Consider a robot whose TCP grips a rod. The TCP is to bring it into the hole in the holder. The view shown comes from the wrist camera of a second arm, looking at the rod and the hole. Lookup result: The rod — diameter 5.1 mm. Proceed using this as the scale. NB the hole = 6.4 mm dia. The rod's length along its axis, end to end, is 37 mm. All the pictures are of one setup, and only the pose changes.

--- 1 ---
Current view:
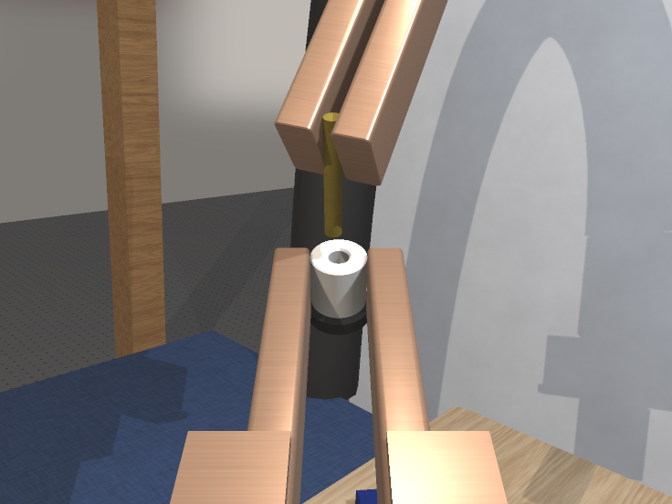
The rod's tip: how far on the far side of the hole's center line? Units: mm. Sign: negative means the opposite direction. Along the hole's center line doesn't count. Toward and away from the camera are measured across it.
0
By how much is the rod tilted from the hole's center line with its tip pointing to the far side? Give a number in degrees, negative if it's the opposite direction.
0
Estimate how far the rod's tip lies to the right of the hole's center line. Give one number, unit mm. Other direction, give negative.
-2

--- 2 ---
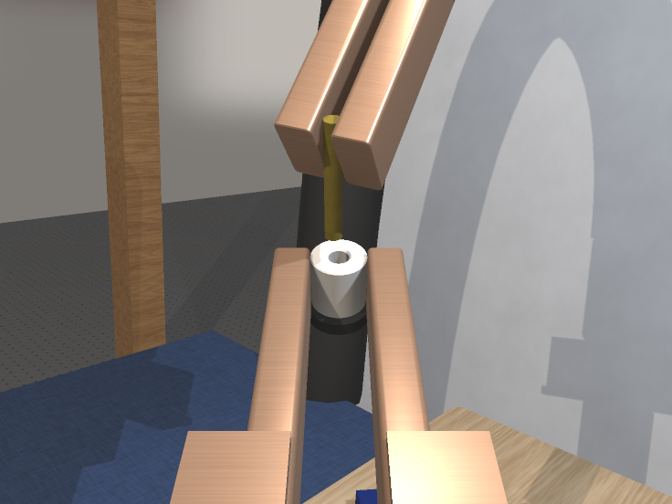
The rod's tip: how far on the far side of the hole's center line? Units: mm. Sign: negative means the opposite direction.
-3
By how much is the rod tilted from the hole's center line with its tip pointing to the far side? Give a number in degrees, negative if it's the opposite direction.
0
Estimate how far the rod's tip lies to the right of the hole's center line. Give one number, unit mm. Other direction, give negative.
-2

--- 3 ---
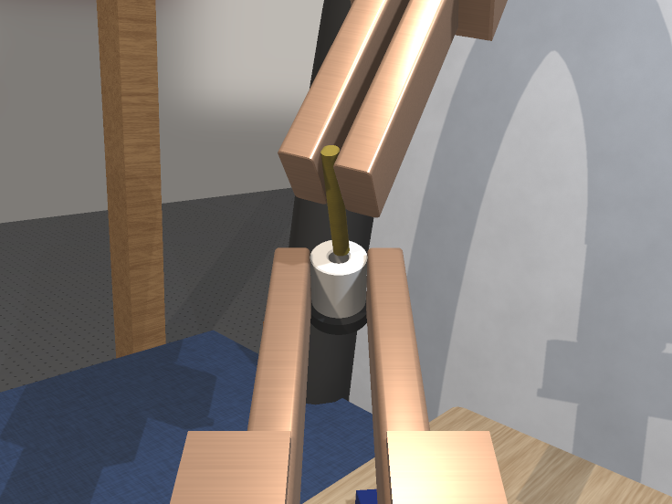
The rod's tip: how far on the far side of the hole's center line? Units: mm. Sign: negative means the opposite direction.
2
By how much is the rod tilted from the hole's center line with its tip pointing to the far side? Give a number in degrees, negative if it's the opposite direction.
6
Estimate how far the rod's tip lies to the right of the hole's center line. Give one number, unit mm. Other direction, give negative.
1

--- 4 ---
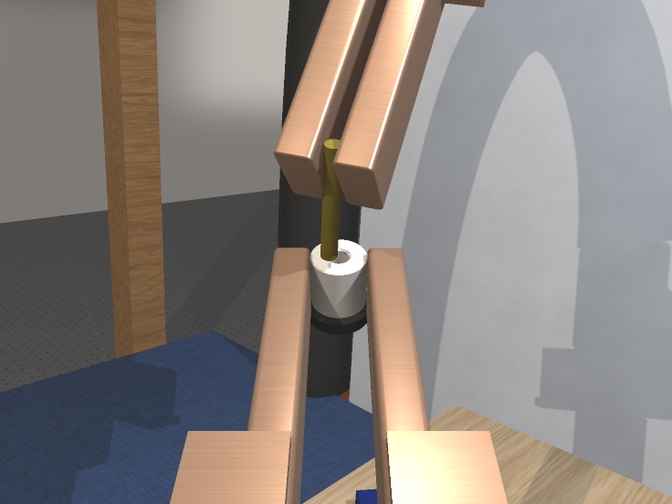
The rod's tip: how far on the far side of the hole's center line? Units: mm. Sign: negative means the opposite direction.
-6
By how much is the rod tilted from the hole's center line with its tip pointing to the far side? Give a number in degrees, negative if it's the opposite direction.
1
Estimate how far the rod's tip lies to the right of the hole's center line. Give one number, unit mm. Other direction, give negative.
-3

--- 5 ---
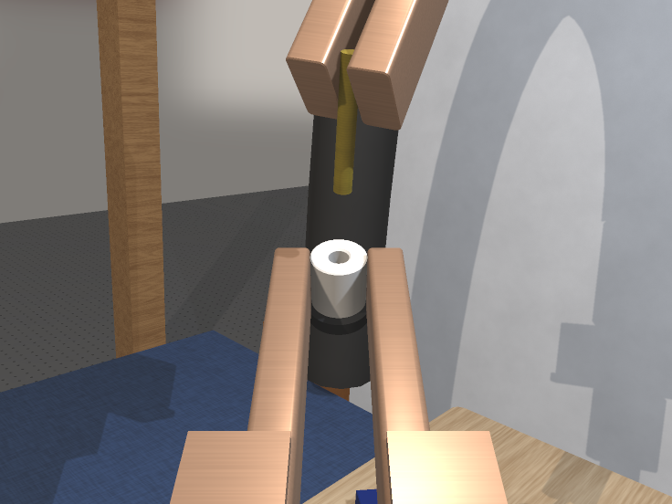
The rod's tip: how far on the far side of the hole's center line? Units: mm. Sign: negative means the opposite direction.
-6
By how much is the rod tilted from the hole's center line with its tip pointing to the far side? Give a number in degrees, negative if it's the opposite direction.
-7
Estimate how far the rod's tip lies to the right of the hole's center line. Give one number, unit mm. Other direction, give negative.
1

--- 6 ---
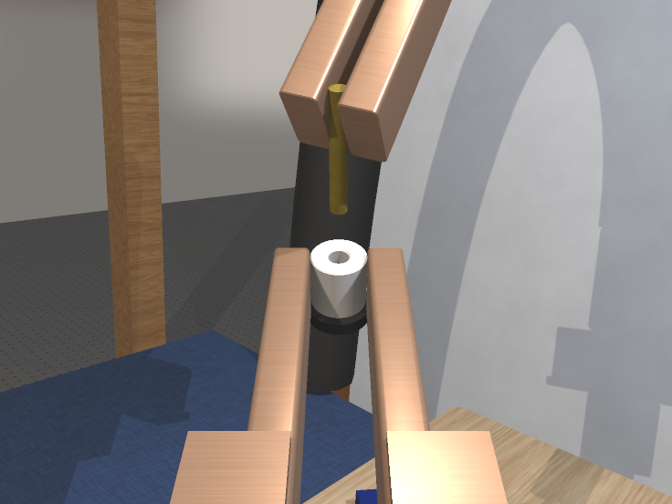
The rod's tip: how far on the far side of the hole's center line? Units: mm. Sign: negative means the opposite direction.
0
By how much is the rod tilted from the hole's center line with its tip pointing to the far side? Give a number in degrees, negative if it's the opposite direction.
0
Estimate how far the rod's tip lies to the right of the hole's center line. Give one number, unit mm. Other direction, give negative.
0

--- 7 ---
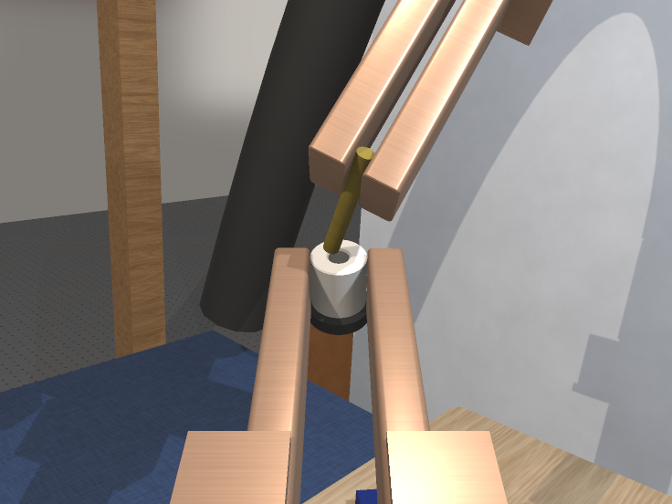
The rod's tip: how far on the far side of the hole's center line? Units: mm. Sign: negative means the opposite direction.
0
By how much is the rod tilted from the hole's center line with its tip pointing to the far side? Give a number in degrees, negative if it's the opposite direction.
9
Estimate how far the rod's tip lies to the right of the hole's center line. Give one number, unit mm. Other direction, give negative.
-2

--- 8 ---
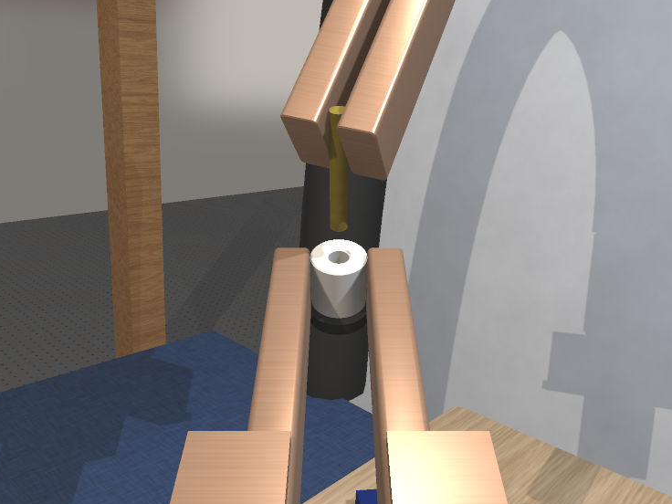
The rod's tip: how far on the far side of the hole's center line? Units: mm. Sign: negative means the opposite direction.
0
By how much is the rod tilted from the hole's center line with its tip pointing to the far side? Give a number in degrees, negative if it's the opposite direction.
0
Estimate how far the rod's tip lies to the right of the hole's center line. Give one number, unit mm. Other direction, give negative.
0
